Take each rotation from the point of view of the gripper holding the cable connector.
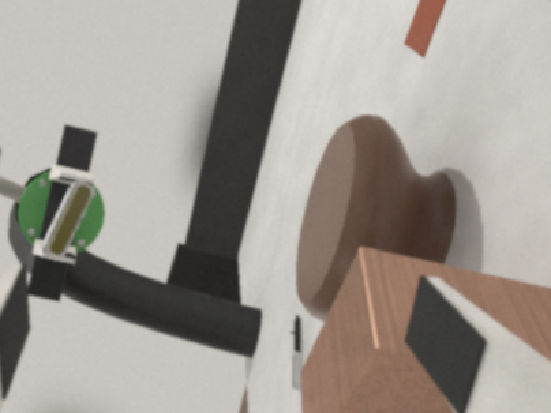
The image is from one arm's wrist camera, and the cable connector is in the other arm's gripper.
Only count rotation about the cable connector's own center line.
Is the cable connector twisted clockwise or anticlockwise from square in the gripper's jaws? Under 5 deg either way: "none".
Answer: anticlockwise
